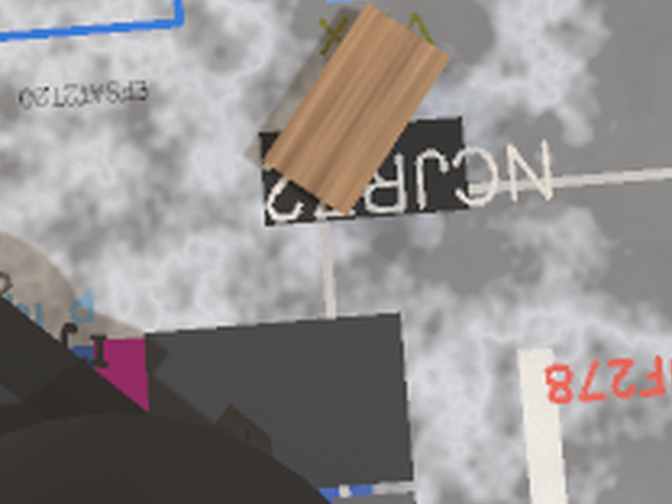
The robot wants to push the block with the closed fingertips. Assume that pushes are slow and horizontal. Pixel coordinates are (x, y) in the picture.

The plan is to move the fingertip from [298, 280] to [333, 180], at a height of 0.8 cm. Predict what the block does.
It slides along with almost no turn.
